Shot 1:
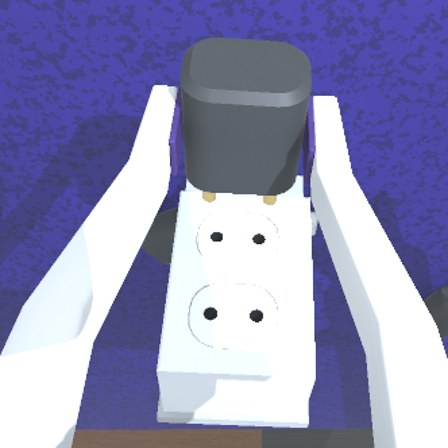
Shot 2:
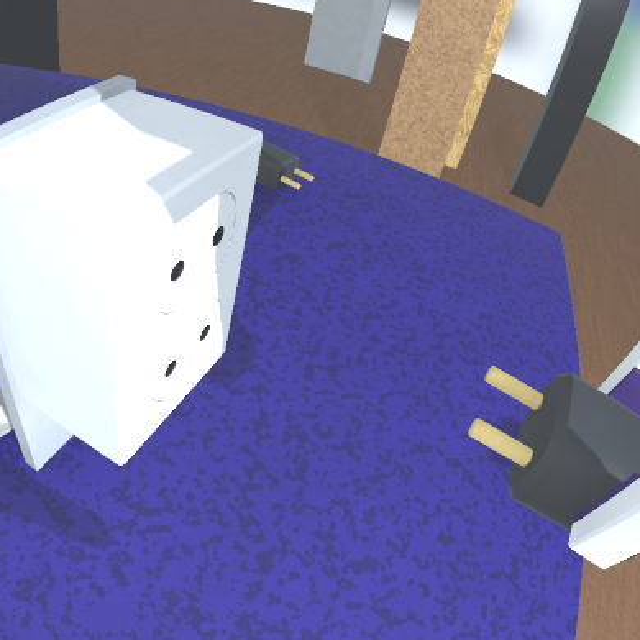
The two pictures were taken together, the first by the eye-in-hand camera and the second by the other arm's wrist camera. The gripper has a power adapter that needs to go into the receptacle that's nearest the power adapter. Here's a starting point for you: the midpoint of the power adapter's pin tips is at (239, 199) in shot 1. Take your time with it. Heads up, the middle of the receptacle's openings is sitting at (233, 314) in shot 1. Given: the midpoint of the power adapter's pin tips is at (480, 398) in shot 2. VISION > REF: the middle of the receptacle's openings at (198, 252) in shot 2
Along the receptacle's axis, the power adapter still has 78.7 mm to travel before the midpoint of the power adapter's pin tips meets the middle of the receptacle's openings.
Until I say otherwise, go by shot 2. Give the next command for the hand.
It's lined up and straight, so push it straight in.
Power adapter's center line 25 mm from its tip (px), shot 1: (242, 146)
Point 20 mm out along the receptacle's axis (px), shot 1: (235, 290)
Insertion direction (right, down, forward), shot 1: [-0.07, 0.63, 0.77]
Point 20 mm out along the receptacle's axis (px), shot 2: (266, 285)
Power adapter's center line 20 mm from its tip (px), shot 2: (548, 437)
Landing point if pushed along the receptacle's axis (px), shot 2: (199, 252)
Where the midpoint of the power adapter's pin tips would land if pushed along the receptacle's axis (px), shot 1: (232, 314)

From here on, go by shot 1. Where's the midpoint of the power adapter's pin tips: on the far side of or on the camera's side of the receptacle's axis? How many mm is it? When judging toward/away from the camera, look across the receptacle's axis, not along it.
0 mm

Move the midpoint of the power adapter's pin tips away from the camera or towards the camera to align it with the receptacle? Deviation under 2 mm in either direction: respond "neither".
neither
